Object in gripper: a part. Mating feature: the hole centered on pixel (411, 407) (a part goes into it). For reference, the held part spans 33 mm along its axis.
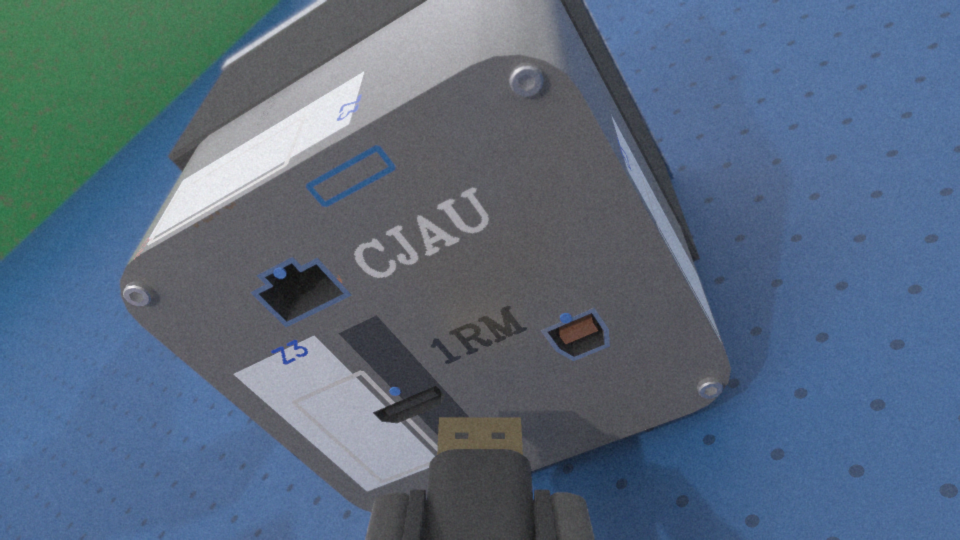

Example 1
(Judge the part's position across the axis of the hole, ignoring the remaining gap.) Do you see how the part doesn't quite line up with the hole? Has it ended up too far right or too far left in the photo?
It's ended up too far right.

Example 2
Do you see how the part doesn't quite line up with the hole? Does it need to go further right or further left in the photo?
It needs to go further left.

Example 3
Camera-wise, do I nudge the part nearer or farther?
farther

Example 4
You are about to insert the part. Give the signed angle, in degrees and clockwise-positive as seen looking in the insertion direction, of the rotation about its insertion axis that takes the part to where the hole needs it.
-31°

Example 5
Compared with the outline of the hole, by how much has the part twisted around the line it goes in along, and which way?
Clockwise, 31°.
